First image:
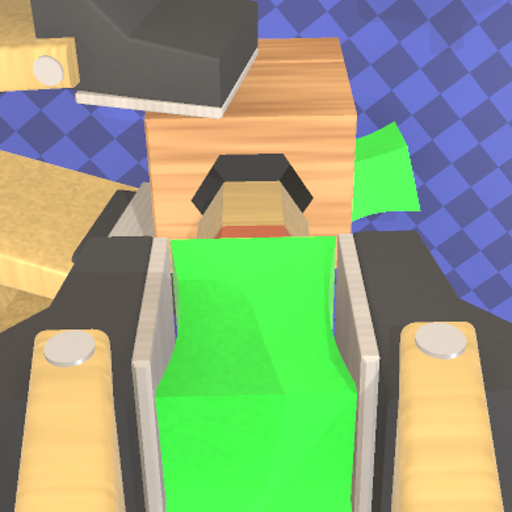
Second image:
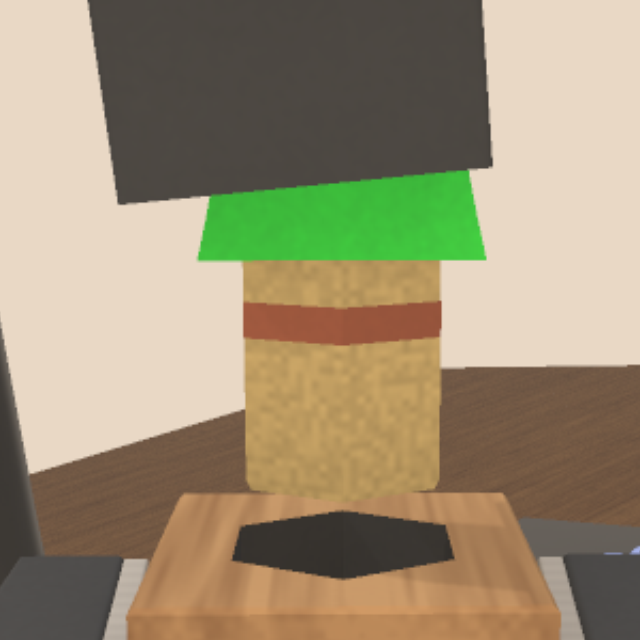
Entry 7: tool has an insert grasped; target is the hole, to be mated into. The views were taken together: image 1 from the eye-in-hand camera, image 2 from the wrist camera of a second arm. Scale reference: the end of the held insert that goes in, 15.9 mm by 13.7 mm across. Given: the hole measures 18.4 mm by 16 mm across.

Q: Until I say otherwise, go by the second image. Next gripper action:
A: It's lined up and straight, so slide it straight in.
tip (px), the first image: (252, 218)
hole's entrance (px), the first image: (252, 199)
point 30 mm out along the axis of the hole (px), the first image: (255, 342)
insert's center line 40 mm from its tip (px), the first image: (257, 444)
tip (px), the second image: (342, 477)
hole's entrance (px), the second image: (343, 542)
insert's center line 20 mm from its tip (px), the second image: (341, 204)
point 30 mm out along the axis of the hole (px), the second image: (341, 133)
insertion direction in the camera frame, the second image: [0.00, 0.99, 0.17]
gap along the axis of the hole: 5.0 mm
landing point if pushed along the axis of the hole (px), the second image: (343, 542)
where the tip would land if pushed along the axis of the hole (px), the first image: (252, 199)
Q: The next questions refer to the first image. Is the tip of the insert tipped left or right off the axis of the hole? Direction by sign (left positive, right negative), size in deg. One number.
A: 0
